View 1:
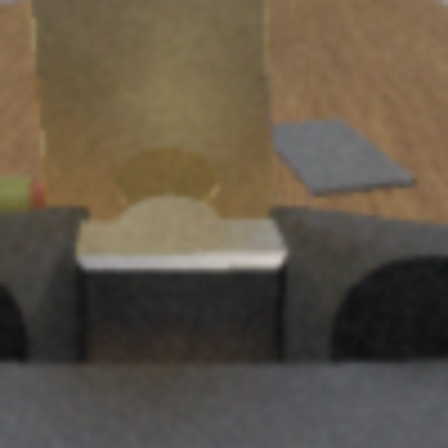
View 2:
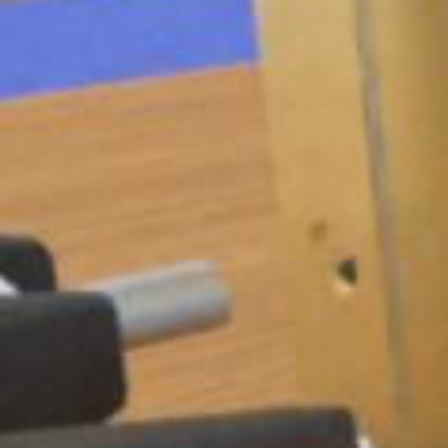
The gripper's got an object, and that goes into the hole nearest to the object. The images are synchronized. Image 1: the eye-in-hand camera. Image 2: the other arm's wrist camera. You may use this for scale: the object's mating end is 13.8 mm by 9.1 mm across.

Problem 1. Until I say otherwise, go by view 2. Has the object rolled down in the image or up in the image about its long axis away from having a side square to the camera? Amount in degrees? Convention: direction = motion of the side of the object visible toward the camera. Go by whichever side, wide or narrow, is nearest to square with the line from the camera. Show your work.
Across its tip, its midline runs from (207, 263) to (212, 324)
Square to the camera, that would run from (202, 262) to (217, 325)
So it's rolled about 23° down in the image
So: Down, 23°
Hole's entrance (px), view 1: (166, 182)
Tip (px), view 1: (169, 229)
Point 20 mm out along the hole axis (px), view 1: (164, 227)
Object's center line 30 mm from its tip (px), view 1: (178, 317)
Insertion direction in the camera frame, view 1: [0.00, -0.20, 0.98]
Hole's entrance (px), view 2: (332, 256)
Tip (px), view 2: (209, 294)
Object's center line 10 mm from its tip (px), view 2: (138, 310)
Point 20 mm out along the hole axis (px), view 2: (197, 289)
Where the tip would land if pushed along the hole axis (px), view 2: (335, 262)
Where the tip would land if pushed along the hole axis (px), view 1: (170, 187)
